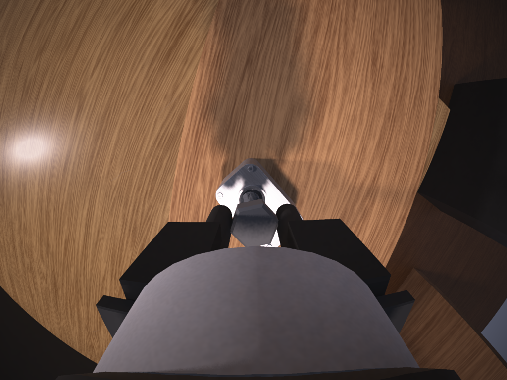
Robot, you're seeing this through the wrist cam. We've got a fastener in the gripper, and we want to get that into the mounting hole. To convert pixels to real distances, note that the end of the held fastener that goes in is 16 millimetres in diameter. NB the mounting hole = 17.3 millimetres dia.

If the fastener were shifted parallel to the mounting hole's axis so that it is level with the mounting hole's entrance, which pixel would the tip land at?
[250, 200]

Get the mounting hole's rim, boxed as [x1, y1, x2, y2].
[241, 189, 263, 210]

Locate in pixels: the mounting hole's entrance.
[252, 200]

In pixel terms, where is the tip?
[250, 201]

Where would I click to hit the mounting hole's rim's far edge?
[252, 210]

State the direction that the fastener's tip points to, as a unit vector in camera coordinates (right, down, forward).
[-0.05, -0.21, 0.98]

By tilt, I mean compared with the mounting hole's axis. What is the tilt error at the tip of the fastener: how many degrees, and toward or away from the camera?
2° away from the camera

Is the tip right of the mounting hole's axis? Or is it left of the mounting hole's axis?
Left

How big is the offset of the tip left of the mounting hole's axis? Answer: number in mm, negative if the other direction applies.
1.5

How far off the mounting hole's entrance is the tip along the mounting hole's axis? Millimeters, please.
Can't tell exactly from this far: about 0 to 18 mm. A closer look would settle it.

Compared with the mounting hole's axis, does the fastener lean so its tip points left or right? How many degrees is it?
3 degrees left
